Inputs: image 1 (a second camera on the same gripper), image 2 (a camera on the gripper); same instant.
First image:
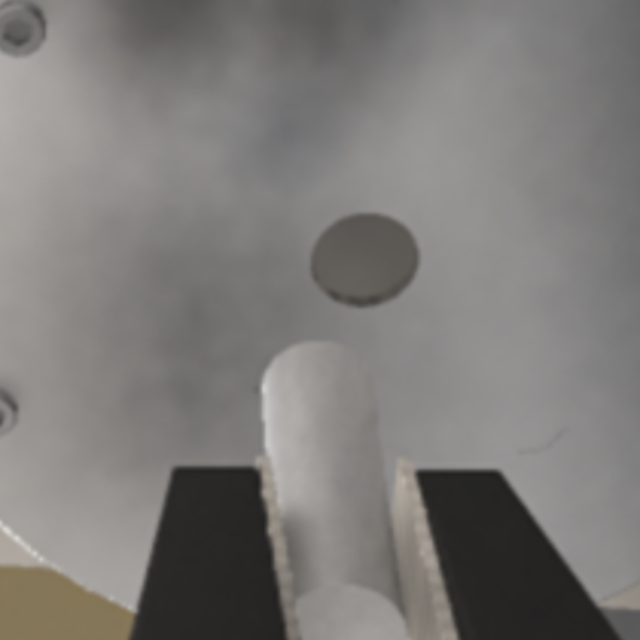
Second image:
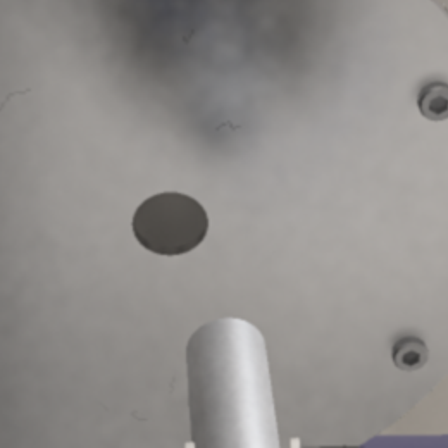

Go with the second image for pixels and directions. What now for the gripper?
Swing the held component's tail end 2° left, pivoting on its tip. Move the held component 6.6 mm left and 0.8 mm towards the camera. Then slide it straight in.

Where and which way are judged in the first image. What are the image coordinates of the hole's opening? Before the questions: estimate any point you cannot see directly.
[364, 260]

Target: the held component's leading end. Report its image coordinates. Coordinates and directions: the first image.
[317, 387]

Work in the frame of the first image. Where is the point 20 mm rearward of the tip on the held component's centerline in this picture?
[330, 524]

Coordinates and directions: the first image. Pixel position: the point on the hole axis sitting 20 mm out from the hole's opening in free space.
[389, 372]

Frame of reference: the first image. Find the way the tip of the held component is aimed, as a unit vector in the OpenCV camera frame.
[0.09, -0.49, 0.87]

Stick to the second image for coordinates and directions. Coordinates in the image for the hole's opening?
[170, 224]

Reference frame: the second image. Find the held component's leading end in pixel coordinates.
[225, 350]

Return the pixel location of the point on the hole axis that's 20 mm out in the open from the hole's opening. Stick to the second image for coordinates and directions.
[168, 321]

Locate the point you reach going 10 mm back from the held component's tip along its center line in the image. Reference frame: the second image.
[231, 411]

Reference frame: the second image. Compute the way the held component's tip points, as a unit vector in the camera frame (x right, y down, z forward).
[-0.10, -0.42, 0.90]

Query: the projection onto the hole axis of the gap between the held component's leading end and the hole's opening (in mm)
24.4

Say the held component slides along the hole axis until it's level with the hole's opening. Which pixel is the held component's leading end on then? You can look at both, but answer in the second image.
[220, 228]

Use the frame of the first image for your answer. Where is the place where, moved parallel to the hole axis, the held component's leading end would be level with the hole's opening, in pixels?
[294, 250]
